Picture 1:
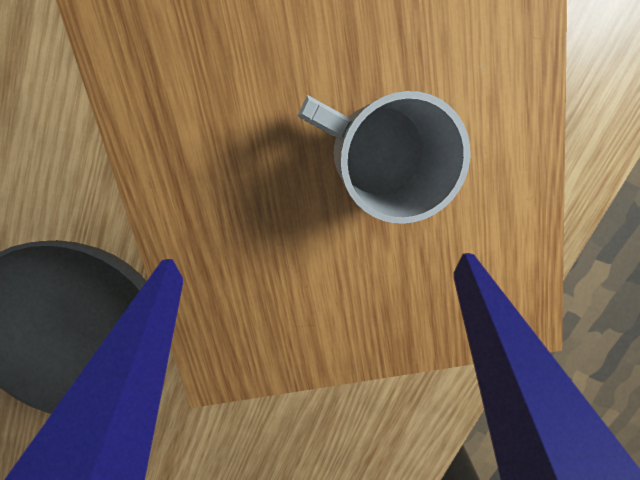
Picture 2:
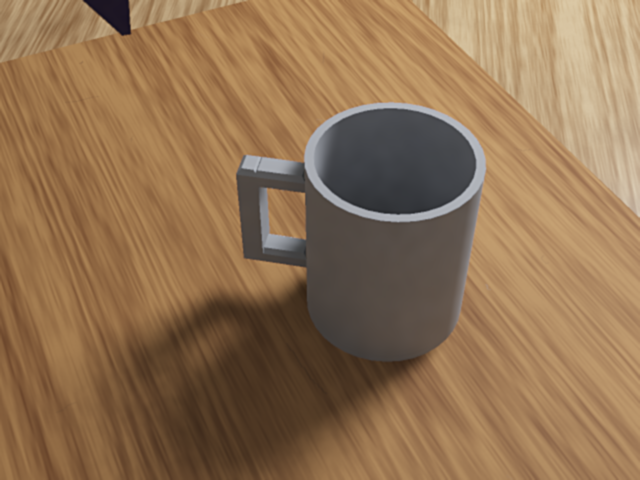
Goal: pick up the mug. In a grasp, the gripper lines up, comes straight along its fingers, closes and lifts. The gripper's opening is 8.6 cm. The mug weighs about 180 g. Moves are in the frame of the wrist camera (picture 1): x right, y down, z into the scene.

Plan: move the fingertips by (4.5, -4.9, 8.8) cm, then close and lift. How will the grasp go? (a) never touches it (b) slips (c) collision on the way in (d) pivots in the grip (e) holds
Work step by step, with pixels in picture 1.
Open fingertips: (321, 166) and (478, 163)
Their height above the table: 7.8 cm
Way in: clear.
The fingers overlap it by 1.1 cm from their tips.
Width at the pads: 6.7 cm
Once gripped, the pads press on it head-on.
Weight: about 180 g
Center of mass: (380, 150)
The pads can hold that.
Answer: e
